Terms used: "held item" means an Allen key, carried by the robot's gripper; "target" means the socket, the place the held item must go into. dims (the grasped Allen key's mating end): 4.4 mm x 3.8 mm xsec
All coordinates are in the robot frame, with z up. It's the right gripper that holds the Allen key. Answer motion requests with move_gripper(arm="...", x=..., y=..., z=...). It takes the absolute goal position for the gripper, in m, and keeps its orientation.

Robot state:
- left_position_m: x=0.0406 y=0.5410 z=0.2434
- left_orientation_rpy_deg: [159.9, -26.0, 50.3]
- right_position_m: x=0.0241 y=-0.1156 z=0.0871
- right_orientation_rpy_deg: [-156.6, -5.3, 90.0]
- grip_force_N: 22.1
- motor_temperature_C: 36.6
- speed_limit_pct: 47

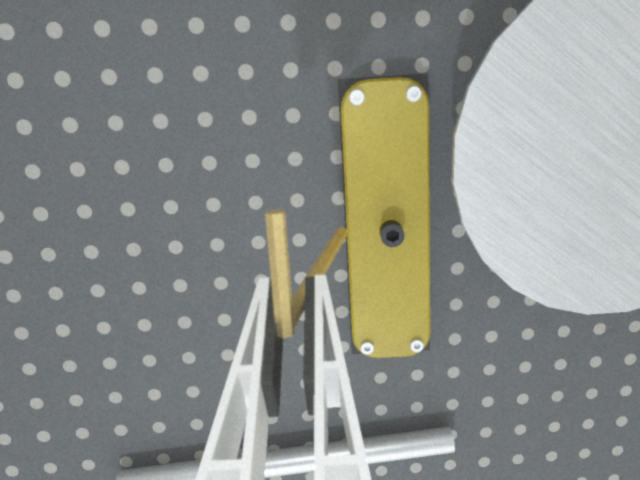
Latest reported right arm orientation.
[-156.6, -5.3, 90.0]

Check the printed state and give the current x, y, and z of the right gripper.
x=0.0241 y=-0.1156 z=0.0871
